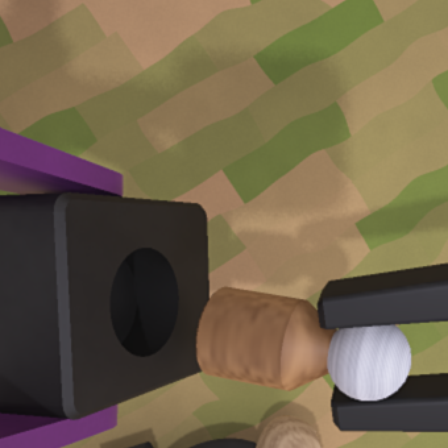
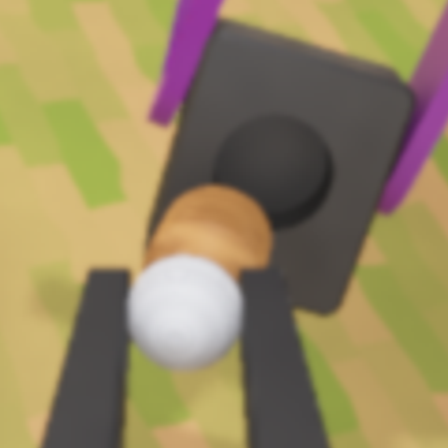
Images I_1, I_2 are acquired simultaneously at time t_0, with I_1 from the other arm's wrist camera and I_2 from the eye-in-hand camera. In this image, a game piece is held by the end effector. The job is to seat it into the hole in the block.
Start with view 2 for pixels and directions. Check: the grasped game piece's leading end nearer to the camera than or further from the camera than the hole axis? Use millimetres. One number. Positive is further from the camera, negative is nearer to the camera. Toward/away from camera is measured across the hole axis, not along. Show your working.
View 2: leading end at (216, 238), hole at (273, 173)
View 1: leading end at (217, 330), hole at (147, 302)
Let g be the gap along the axis, d the offset away from view 2's camera, and s the offset to the right in view 2
s ≈ -10.2 mm
In view 2 it looks 7.6 mm out along the axis: 0.27 g + 0.96 d + 0.1 s = 7.6
In view 1 it looks 12.6 mm out along the axis: 0.81 g + 0.5 d - 0.31 s = 12.6
Solving: g = 7.4 mm, d = 6.9 mm
So: 6.9
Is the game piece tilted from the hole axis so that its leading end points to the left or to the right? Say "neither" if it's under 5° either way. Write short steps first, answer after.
Leading end at (216, 238)
30 mm back along its center line: (184, 314)
If it were straight, that would be at (220, 312)
The difference has a component of 35.4 px to the left
At about 7.62 px/mm, that's 35.4 / 7.62 = 4.6 mm
Its rear end leans asin(4.6 / 30) = 9° that way, so its leading end points to the right
So: right
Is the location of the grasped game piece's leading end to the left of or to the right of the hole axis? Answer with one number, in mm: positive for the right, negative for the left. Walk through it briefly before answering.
Leading end at (216, 238), hole at (273, 173)
Gap along the axis ≈ 7.4 mm
Pushed straight in, it lands at (215, 223)
Its miss has a component of 63.9 px to the left
Scale that way ≈ 6.23 px/mm
Offset = 63.9 / 6.23 = 10.3 mm
So: -10.3
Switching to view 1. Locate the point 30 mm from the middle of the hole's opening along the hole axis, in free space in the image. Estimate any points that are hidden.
(305, 305)
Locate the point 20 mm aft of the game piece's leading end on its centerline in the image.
(316, 348)
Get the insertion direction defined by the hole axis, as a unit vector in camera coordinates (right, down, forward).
[-0.96, -0.01, 0.28]
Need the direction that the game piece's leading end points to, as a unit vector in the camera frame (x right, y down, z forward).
[-0.97, -0.15, 0.21]
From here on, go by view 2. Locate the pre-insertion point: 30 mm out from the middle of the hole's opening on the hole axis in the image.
(287, 233)
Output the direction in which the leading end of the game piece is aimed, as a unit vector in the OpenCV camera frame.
[0.16, -0.36, 0.92]
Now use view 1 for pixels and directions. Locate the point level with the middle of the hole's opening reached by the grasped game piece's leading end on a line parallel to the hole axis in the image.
(182, 329)
